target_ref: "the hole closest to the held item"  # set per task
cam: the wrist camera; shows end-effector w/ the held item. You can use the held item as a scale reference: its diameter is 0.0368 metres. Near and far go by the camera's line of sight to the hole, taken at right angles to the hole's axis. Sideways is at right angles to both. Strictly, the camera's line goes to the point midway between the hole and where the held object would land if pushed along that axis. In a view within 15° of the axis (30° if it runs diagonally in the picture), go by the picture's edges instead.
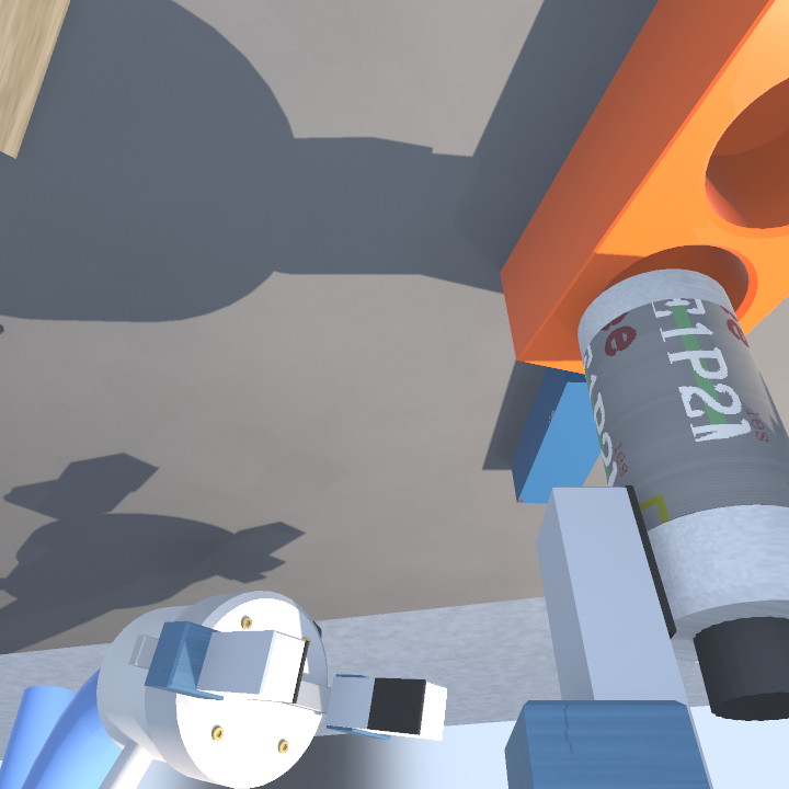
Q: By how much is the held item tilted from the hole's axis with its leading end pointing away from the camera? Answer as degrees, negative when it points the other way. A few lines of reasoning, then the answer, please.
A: If it were straight, the held item would be seen about 50° from end-on
It's seen about 47° from end-on
Its rear end leans 50 - 47 = 3° towards the camera, so its leading end points away from the camera
Answer: 3

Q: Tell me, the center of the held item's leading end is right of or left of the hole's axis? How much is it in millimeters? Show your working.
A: Leading end at (649, 319), hole at (671, 307)
Gap along the axis ≈ 2.1 mm
Pushed straight in, it lands at (647, 313)
Its miss has a component of 23.8 px left
Scale that way ≈ 4.21 px/mm
Offset = 23.8 / 4.21 = 5.7 mm
Answer: Left, 5.7 mm

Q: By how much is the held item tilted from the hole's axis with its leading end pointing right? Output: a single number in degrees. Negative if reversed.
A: 2

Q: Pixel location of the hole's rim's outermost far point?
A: (686, 349)

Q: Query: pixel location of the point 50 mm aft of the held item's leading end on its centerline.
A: (701, 487)

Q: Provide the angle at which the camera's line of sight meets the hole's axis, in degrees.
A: 49 degrees

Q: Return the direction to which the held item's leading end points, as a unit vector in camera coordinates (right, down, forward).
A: [0.03, -0.77, 0.63]

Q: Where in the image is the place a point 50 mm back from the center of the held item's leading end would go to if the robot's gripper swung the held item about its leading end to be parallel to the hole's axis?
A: (713, 489)
